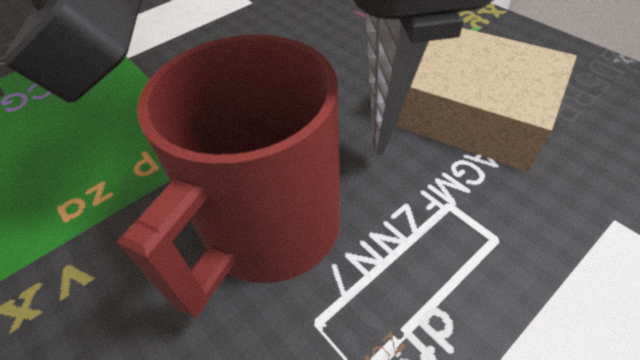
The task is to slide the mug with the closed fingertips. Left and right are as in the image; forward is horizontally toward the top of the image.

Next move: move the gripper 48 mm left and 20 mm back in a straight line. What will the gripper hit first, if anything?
The mug
